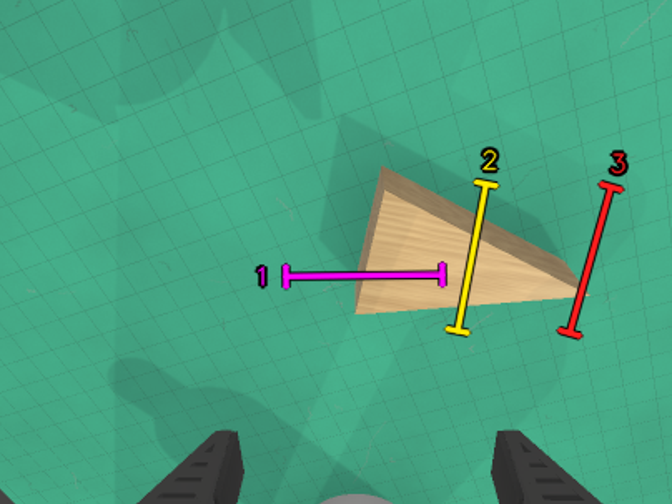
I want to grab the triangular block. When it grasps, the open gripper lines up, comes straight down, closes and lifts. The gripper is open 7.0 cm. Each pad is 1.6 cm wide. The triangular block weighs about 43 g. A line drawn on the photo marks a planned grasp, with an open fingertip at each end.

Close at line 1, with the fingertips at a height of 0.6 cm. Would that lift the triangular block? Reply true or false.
false
